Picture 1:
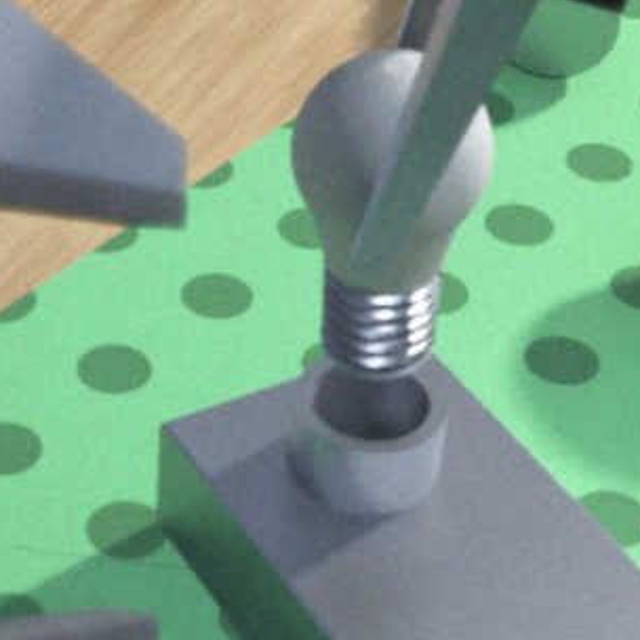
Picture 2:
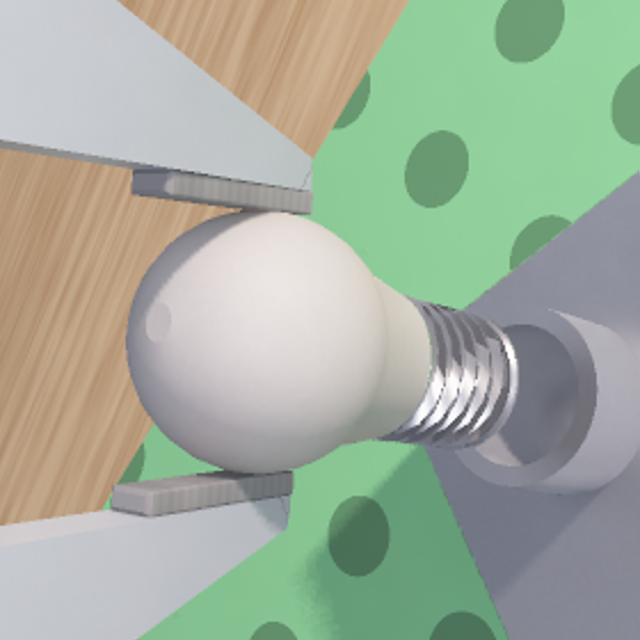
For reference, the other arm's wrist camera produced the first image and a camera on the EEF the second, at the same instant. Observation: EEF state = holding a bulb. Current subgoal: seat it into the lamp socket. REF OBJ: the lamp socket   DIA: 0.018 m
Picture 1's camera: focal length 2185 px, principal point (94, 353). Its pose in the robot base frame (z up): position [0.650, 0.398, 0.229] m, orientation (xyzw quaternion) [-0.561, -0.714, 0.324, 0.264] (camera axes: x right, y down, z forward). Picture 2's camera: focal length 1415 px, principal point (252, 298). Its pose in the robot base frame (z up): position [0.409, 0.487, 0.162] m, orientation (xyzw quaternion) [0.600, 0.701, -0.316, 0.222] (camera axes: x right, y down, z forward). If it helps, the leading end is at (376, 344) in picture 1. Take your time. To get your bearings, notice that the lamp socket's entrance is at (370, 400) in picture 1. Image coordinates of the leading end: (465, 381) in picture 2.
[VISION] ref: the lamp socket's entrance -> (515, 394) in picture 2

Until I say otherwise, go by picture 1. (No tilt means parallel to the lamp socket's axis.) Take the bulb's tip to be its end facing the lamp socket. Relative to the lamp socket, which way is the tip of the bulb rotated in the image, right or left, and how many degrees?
Right, 2 degrees

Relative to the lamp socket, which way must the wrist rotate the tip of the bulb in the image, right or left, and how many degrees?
Left, 2 degrees
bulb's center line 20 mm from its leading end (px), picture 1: (384, 236)
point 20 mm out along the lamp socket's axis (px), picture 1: (383, 296)
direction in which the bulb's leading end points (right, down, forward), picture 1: [0.03, 0.75, 0.66]
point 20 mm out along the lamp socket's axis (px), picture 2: (419, 372)
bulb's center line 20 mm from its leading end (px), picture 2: (353, 360)
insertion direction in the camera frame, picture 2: [0.69, 0.18, 0.70]
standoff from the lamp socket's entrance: 10.8 mm
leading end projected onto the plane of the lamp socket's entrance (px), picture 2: (515, 393)
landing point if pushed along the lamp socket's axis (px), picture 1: (369, 399)
